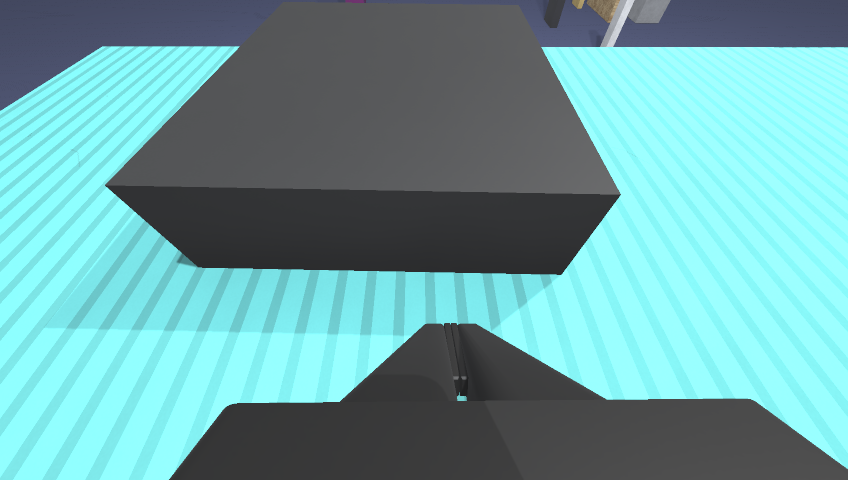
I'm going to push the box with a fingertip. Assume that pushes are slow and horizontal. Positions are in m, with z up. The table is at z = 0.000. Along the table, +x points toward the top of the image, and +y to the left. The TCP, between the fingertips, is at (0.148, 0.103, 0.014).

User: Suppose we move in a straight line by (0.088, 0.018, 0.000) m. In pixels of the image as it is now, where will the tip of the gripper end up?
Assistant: (406, 165)

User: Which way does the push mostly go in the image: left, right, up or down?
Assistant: up

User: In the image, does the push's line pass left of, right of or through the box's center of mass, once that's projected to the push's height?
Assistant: Through it

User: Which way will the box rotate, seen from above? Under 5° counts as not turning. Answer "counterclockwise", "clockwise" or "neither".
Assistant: neither
